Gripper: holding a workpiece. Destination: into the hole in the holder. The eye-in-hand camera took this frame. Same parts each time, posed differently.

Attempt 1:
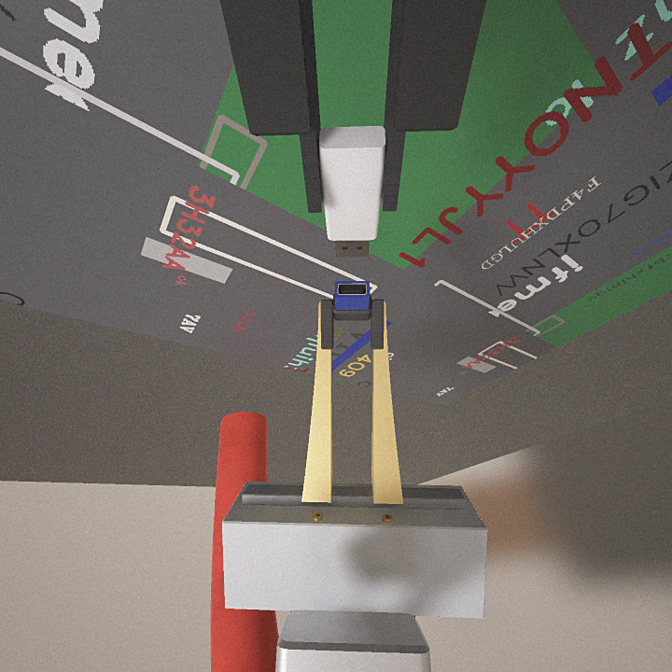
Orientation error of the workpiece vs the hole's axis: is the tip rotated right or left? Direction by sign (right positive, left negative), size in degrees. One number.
0
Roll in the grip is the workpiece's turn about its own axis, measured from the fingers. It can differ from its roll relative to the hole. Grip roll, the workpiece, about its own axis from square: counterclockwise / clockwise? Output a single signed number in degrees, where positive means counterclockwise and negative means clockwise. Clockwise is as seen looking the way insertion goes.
0
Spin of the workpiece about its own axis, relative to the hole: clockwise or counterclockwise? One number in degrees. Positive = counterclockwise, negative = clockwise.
0
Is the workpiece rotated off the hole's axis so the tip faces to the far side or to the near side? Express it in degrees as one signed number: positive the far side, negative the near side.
0
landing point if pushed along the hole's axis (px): [352, 289]

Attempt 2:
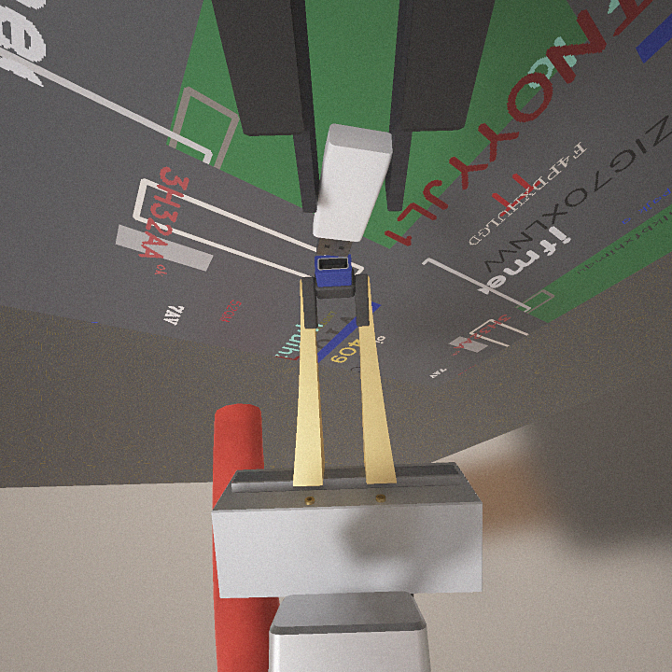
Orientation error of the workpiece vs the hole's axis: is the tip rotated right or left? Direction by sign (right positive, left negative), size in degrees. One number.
-12
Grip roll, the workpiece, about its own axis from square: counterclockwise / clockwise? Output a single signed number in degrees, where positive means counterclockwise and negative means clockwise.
0
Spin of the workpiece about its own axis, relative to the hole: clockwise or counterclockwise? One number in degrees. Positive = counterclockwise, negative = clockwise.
-3
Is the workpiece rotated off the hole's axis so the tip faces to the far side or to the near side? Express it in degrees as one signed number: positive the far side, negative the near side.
0
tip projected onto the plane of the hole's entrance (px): [334, 275]

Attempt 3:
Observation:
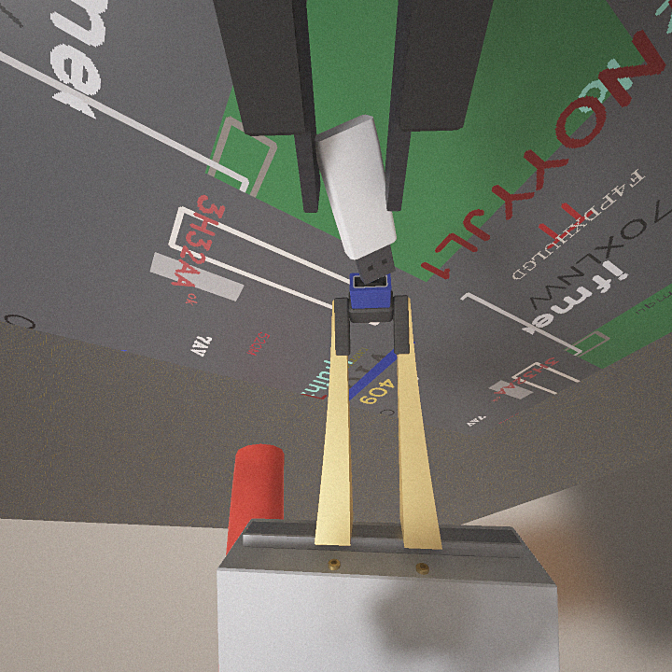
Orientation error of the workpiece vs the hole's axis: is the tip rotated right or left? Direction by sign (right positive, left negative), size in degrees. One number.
11
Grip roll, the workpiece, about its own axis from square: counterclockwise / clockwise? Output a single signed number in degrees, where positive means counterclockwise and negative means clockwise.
22
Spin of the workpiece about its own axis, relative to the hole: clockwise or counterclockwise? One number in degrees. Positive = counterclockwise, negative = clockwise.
25
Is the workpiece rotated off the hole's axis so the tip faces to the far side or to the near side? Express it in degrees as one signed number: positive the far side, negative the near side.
-17
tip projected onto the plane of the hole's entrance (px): [377, 290]

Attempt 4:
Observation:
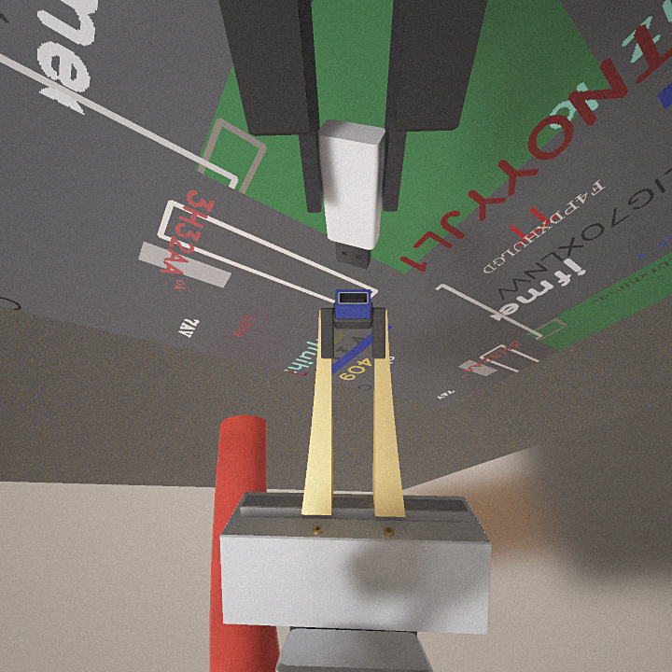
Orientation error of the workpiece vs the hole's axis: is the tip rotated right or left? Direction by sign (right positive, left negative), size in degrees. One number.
1
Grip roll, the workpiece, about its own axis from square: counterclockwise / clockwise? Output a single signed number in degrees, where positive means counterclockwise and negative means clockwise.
-20
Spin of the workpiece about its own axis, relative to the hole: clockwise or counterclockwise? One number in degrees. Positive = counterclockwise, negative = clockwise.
-20
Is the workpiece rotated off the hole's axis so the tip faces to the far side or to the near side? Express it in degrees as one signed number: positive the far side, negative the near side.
-8
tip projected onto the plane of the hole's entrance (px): [353, 295]

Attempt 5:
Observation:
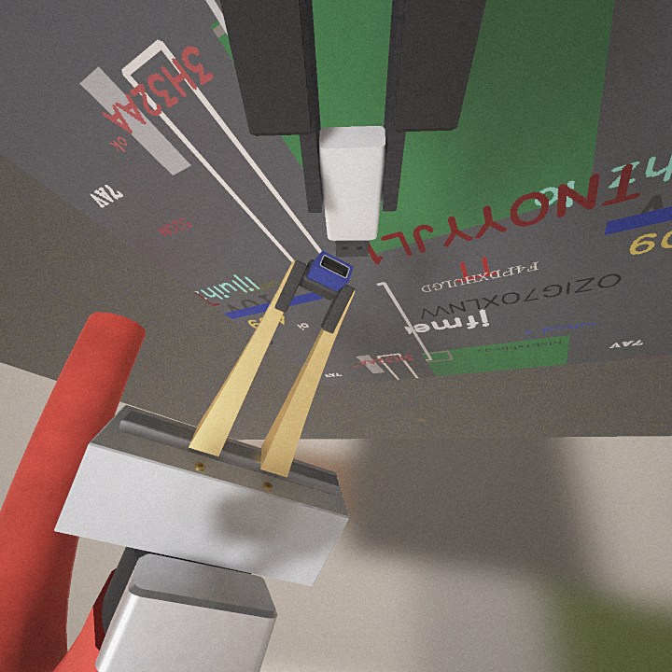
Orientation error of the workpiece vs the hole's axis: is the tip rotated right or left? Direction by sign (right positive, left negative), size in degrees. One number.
23
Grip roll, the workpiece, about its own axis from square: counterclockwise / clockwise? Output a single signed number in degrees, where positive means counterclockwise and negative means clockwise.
0
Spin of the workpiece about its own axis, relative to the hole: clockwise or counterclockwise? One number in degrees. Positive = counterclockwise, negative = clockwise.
17
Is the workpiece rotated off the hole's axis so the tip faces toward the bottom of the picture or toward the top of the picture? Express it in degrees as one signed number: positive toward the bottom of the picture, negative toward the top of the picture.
10
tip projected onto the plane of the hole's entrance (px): [332, 271]

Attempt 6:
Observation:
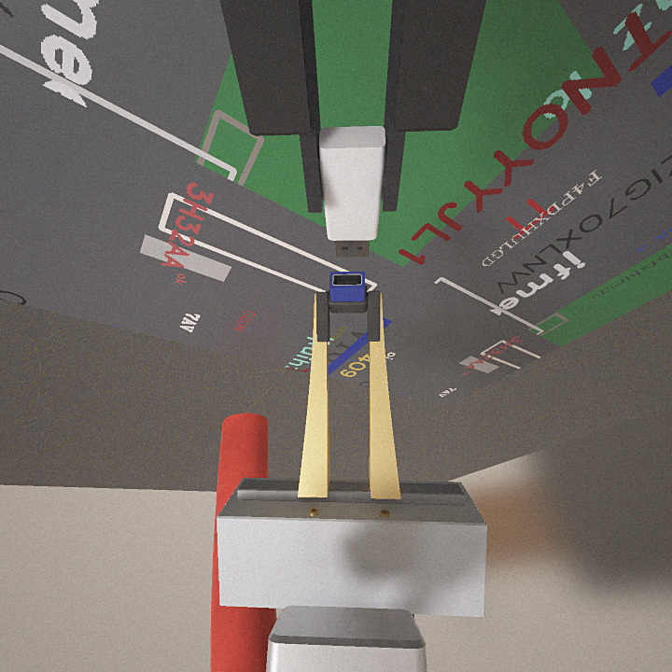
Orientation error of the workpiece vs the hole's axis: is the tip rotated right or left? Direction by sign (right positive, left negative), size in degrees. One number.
-1
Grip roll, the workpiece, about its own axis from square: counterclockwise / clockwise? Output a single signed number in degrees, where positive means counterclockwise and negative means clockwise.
0
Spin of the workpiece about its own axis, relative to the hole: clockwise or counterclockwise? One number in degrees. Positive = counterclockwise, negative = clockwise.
0
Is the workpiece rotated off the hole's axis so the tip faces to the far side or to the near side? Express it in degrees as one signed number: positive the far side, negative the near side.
1
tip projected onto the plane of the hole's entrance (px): [352, 286]

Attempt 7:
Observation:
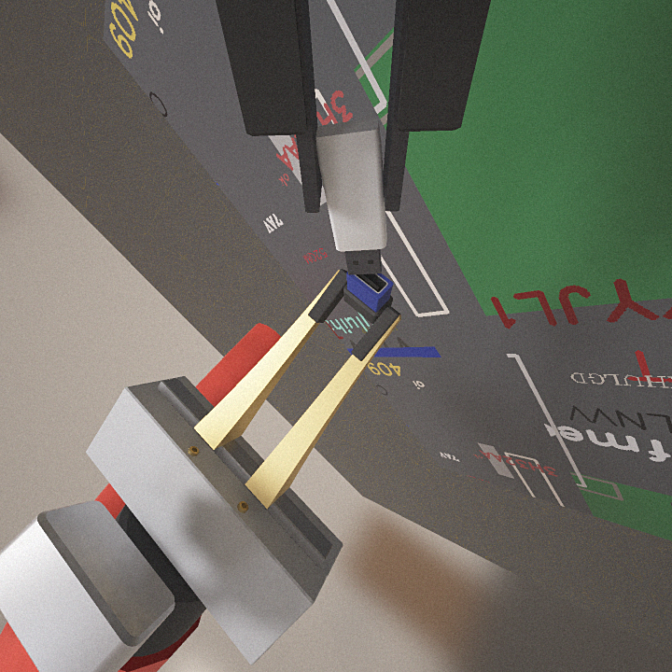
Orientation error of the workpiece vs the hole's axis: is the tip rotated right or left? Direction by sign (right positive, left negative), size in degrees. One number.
10
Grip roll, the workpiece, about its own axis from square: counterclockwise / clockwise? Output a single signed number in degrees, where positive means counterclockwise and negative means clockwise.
-5
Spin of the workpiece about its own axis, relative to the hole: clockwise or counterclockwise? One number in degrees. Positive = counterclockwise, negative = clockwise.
38
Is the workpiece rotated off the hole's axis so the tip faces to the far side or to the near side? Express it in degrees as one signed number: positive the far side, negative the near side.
-19
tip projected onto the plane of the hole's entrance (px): [364, 273]

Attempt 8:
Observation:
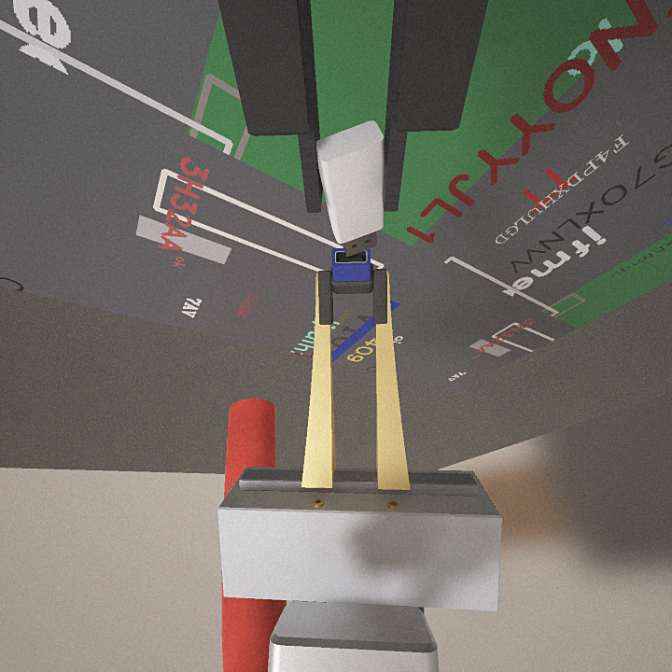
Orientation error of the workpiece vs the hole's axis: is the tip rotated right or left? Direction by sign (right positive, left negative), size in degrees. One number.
2
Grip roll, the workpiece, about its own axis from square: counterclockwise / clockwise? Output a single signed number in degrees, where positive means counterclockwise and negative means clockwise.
20
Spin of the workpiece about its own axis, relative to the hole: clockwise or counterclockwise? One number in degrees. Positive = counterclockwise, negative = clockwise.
20
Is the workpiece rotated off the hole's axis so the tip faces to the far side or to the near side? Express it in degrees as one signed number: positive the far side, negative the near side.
2
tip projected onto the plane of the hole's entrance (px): [360, 263]
